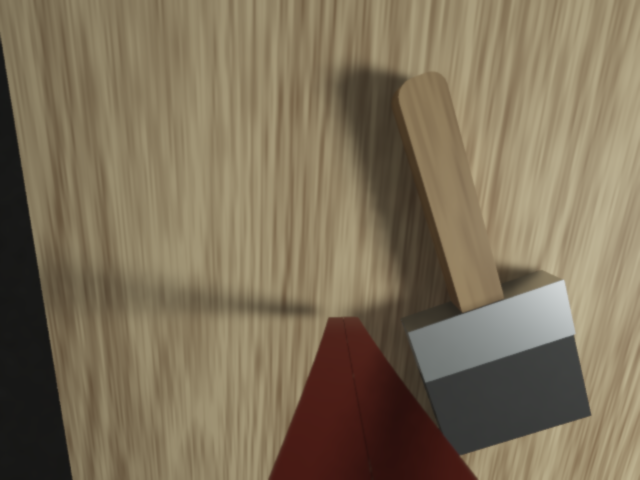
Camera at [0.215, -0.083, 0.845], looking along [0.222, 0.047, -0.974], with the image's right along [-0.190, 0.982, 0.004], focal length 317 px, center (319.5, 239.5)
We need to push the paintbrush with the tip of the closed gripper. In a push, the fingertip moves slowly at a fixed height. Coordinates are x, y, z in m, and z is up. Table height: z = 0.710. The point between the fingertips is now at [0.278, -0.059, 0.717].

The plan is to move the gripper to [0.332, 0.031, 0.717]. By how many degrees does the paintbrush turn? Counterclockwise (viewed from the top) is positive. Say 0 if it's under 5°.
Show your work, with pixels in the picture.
The push goes from [342, 321] to [500, 451].
In the picture, it goes mostly right.
The center of mass is at [481, 317].
The push's line passes below the center of mass.
Pushing right, below the center of mass, turns it counterclockwise.
Answer: 16
